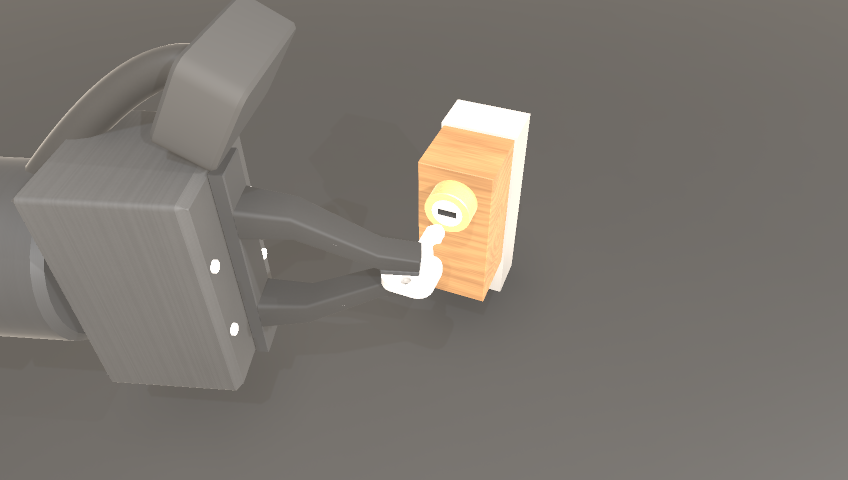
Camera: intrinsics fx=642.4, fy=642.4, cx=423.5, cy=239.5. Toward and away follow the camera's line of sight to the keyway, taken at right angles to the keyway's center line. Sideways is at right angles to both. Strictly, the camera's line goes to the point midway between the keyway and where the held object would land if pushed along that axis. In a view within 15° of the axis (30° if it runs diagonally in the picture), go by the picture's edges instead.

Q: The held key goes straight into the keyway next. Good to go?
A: Yes. It's lined up and straight, so guide it straight in.
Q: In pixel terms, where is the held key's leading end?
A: x=438, y=227
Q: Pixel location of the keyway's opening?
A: x=446, y=213
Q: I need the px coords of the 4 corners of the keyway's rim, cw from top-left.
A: x=437, y=208, x=456, y=213, x=455, y=218, x=437, y=213
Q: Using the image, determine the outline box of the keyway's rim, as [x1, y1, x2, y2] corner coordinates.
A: [437, 208, 456, 218]
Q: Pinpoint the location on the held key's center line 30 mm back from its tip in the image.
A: x=411, y=274
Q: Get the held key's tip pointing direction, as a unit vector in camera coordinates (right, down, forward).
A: [0.37, -0.62, 0.69]
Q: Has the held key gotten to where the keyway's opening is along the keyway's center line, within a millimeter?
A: No
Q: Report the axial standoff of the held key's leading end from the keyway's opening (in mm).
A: 9.4 mm
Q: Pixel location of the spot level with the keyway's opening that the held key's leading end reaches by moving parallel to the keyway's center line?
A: x=446, y=213
